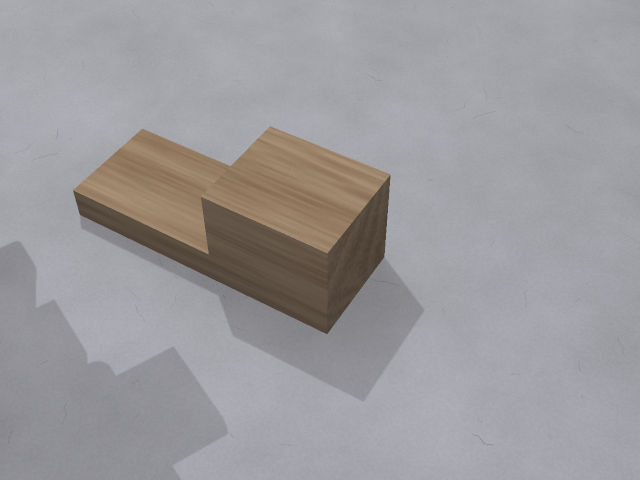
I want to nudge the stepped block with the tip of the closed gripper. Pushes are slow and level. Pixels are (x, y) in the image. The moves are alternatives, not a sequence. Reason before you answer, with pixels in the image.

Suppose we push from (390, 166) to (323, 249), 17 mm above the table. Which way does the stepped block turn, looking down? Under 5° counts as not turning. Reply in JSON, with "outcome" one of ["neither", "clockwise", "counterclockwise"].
Center of mass: (260, 219)
Looking along the push, its line passes 24 mm left of the center of mass.
Pushing on the left turns it clockwise.
Answer: {"outcome": "clockwise"}

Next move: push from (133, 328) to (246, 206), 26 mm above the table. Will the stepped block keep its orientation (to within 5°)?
Center of mass: (260, 219)
The line of the push goes through the center of mass.
That leaves almost no lever to turn it.
Answer: Yes

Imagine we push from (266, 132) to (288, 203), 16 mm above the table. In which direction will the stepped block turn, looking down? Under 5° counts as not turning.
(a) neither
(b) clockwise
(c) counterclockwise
Center of mass: (260, 219)
Looking along the push, its line passes 10 mm left of the center of mass.
Pushing on the left turns it clockwise.
Answer: b

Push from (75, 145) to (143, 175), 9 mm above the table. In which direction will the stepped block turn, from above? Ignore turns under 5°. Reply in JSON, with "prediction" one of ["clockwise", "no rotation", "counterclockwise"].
Center of mass: (260, 219)
Looking along the push, its line passes 1 mm left of the center of mass.
That leaves almost no lever to turn it.
Answer: {"prediction": "no rotation"}
